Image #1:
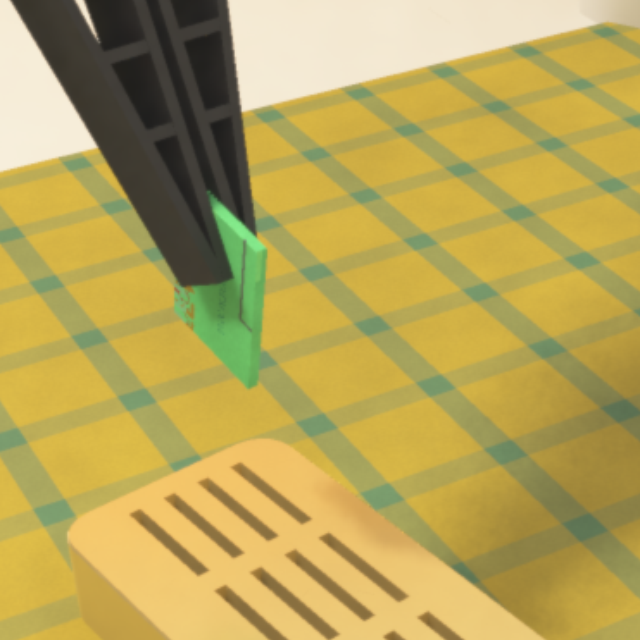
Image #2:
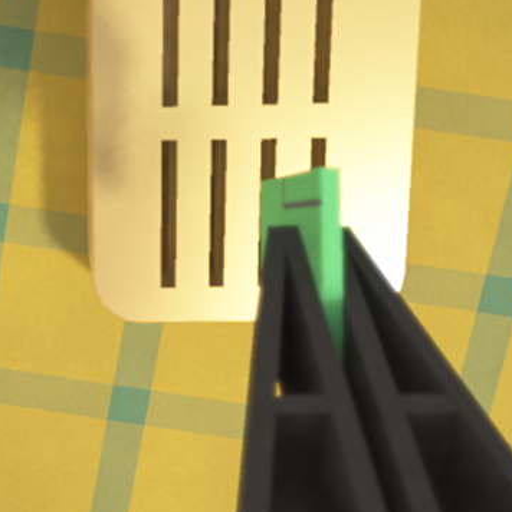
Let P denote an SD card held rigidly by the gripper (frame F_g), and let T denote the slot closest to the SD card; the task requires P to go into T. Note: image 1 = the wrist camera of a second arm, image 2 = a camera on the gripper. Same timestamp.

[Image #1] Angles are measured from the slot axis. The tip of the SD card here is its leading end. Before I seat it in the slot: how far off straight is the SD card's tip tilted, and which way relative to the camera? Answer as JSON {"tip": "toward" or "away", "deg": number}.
{"tip": "away", "deg": 11.5}
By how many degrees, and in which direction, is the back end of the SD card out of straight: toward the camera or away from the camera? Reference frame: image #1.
11.5°, toward the camera
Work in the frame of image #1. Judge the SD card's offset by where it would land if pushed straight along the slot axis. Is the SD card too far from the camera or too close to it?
Too close to the camera, by 0.7 mm.
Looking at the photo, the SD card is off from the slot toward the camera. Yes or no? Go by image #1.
Yes
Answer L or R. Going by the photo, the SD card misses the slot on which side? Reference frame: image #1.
L
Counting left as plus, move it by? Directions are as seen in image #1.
-1.0 mm
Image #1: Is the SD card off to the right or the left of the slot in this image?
The left
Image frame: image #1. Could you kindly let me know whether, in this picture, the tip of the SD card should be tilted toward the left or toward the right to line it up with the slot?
The tip should be tilted toward the right.
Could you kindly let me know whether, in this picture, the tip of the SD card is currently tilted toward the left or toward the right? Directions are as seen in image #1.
The tip is tilted toward the left.
